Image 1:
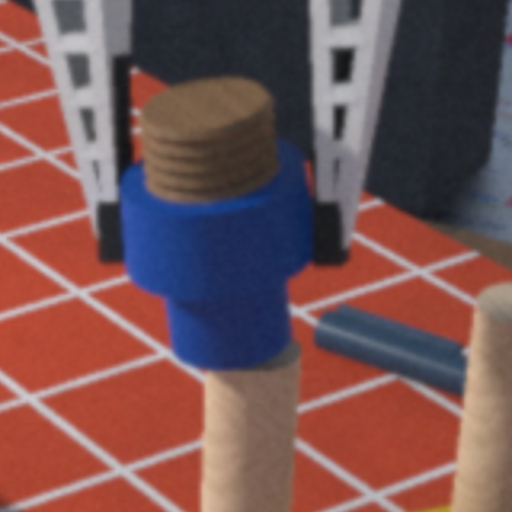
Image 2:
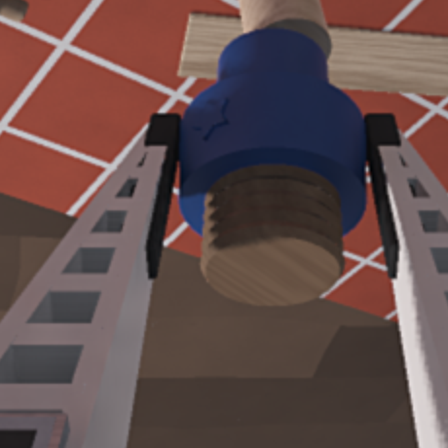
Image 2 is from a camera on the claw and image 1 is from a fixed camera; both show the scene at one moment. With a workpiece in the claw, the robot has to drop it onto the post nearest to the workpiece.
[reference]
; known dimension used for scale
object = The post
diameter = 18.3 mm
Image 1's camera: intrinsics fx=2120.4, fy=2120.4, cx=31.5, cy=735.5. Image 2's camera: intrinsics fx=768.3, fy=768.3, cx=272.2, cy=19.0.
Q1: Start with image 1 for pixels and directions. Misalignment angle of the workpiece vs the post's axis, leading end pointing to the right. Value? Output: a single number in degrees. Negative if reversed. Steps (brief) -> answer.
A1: Leading end at (231, 341)
30 mm back along its center line: (215, 197)
If it were straight, that would be at (237, 194)
The difference has a component of 22.6 px to the left
At about 5.44 px/mm, that's 22.6 / 5.44 = 4.2 mm
Its rear end leans asin(4.2 / 30) = 8° that way, so its leading end points to the right
Final answer: 8

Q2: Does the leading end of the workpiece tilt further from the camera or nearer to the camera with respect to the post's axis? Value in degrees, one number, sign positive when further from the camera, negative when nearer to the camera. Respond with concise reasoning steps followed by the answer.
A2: Leading end at (231, 341)
30 mm back along its center line: (215, 197)
If it were straight, that would be at (237, 194)
The difference has a component of 1.6 px nearer to the camera
At about 2.26 px/mm, that's 1.6 / 2.26 = 0.7 mm
Its rear end leans asin(0.7 / 30) = 1° that way, so its leading end points further from the camera
Final answer: 1
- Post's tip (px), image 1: (254, 349)
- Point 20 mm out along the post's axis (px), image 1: (258, 253)
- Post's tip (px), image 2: (289, 51)
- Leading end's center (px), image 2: (272, 66)
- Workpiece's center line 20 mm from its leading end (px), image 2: (272, 140)
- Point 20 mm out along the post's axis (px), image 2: (304, 119)
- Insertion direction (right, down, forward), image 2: [-0.13, -0.63, 0.77]
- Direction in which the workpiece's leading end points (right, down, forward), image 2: [0.00, -0.68, 0.74]
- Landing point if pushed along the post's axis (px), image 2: (271, 60)
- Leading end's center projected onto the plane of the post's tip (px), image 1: (231, 351)
